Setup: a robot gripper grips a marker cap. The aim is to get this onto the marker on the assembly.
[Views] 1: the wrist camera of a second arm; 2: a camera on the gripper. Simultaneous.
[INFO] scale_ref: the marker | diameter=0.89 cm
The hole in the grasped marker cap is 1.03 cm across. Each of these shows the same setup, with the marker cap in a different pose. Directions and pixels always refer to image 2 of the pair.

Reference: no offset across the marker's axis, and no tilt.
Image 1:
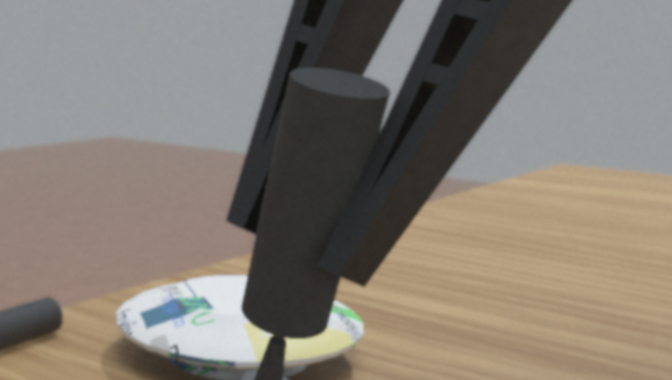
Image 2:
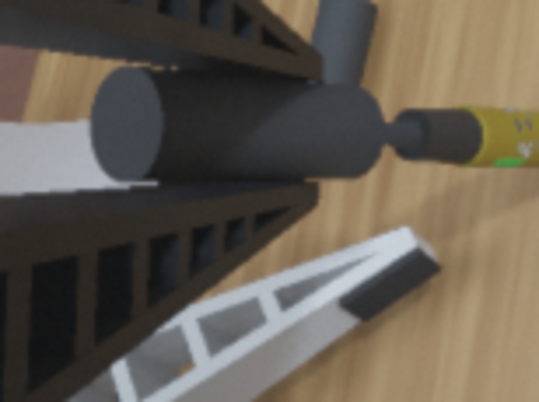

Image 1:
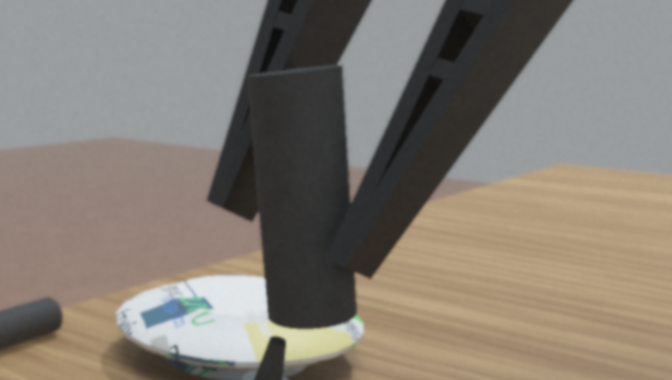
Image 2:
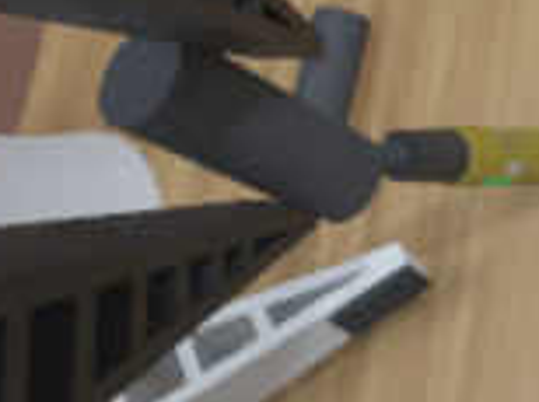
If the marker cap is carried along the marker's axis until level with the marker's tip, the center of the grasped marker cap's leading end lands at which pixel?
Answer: [372, 178]

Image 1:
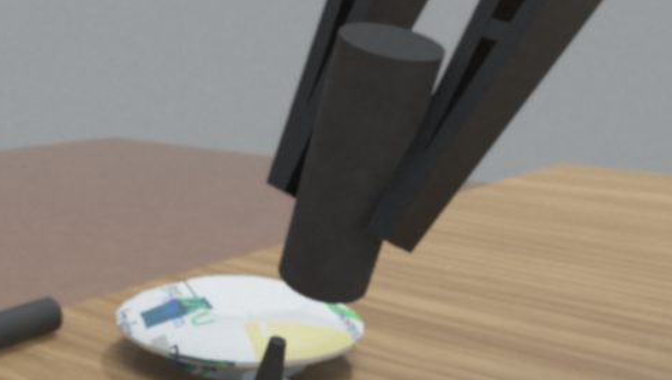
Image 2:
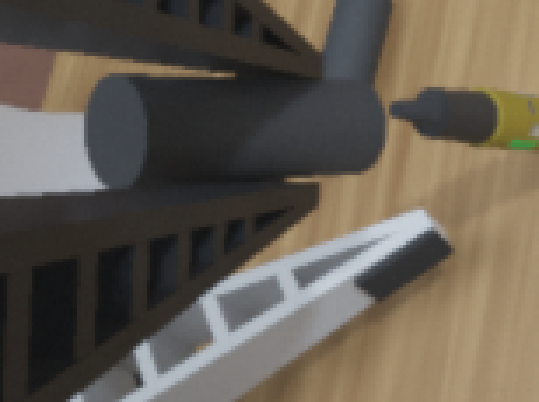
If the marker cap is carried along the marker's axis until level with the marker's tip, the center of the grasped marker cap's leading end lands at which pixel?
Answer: [408, 131]
